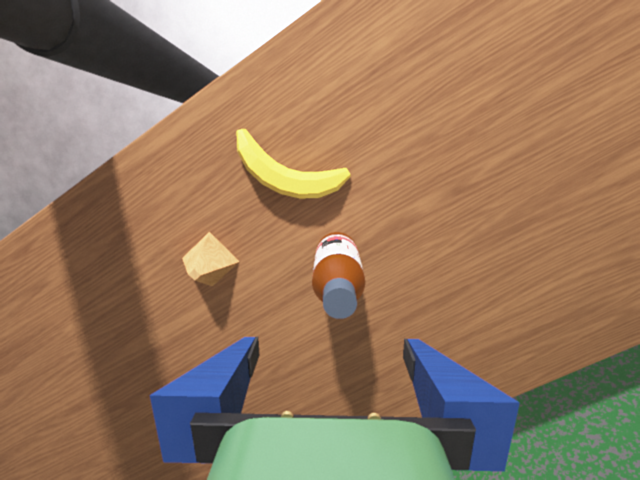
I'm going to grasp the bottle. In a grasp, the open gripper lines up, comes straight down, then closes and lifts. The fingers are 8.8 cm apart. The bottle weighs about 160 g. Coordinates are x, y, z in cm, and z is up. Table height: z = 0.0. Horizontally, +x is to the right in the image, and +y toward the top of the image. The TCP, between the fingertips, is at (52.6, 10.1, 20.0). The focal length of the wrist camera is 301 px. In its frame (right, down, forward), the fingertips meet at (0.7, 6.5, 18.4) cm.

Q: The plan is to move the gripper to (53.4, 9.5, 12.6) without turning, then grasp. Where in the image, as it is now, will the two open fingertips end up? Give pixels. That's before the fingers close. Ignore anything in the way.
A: (288, 298) and (391, 299)

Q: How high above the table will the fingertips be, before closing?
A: 12.6 cm

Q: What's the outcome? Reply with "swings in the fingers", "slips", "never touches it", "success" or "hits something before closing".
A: success
